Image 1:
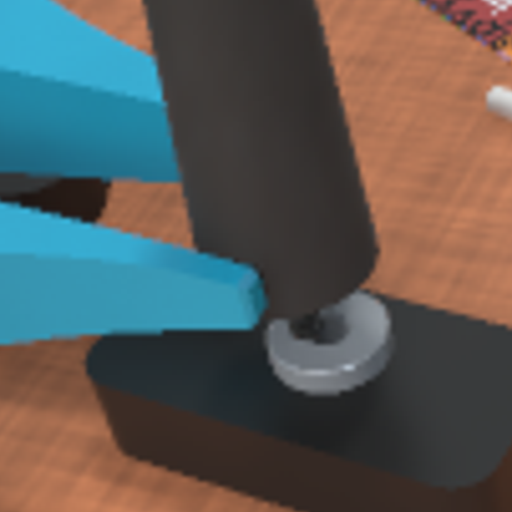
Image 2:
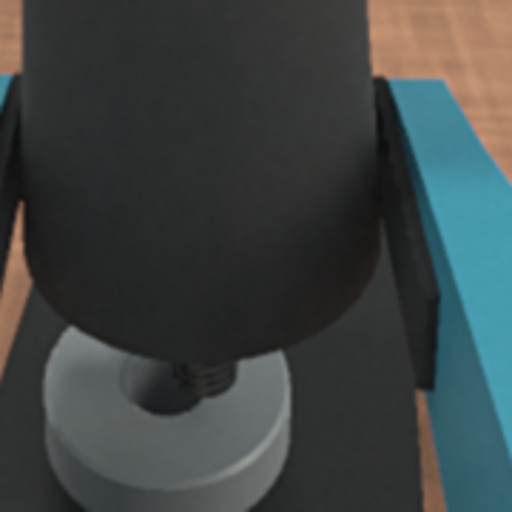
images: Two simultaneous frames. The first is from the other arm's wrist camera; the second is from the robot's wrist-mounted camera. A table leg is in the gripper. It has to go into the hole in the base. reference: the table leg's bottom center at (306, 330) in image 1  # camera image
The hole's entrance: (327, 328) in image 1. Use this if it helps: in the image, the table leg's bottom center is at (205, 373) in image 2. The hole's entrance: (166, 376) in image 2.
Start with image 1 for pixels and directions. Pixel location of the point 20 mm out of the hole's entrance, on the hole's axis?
(306, 242)
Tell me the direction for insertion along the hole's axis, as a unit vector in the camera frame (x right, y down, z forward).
[0.10, 0.65, 0.75]
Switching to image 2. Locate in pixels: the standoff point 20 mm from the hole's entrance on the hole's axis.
(165, 189)
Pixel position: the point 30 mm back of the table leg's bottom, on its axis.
(196, 78)
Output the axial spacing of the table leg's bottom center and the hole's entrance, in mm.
2 mm
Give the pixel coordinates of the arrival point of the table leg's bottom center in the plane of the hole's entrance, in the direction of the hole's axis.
(205, 395)
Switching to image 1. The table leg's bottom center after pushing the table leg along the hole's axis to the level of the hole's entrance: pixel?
(309, 340)
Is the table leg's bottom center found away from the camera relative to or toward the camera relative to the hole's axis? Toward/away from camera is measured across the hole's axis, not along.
Toward
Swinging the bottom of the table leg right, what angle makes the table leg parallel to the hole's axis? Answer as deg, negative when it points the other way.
1
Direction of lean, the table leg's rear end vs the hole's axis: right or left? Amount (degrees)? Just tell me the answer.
Right, 1 deg
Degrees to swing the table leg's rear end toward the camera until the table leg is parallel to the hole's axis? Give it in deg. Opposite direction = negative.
1
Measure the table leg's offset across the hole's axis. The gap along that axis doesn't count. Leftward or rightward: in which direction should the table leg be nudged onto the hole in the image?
Rightward
